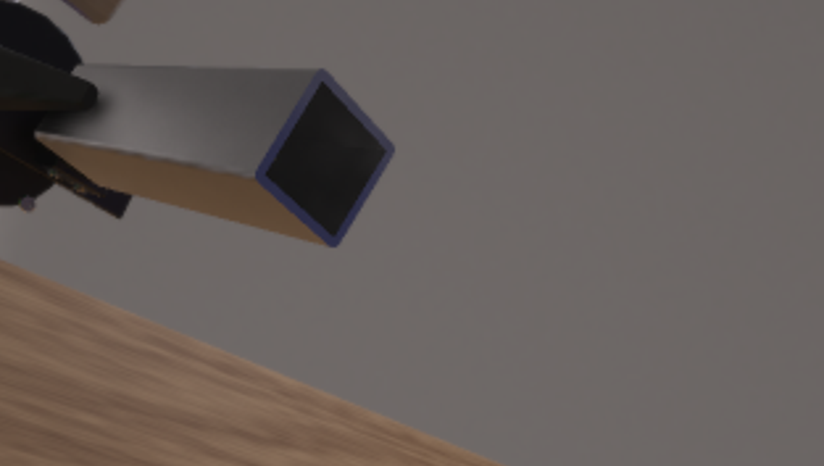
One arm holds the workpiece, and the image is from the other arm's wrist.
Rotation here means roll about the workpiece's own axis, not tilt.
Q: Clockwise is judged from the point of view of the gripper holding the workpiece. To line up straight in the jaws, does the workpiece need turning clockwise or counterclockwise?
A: clockwise

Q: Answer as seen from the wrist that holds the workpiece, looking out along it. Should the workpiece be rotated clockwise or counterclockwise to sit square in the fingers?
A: clockwise

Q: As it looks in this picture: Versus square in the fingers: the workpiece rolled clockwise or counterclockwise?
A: clockwise

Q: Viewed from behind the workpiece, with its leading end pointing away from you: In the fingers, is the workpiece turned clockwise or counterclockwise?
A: counterclockwise
